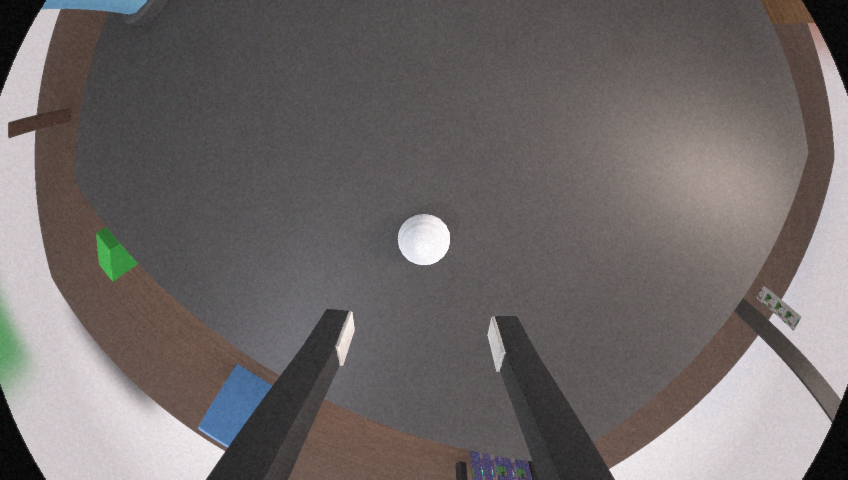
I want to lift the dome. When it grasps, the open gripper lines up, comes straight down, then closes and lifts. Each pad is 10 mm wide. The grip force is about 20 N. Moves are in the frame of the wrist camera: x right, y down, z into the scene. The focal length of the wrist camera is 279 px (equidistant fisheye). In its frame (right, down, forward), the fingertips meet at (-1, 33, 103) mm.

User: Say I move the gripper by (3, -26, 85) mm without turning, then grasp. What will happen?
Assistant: It slips out of the fingers as they lift.

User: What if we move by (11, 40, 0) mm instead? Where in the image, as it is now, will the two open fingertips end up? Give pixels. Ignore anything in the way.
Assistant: (385, 407) and (507, 407)

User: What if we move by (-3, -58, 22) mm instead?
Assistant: (358, 182) and (472, 185)

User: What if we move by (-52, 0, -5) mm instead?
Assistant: (238, 313) and (352, 329)

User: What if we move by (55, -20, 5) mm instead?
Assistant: (492, 269) and (601, 270)

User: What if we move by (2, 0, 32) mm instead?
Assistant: (373, 303) and (479, 307)

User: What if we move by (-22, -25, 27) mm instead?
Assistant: (322, 253) and (430, 258)

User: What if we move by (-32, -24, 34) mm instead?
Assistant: (309, 255) and (409, 260)

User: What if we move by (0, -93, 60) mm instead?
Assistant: (379, 140) and (465, 143)
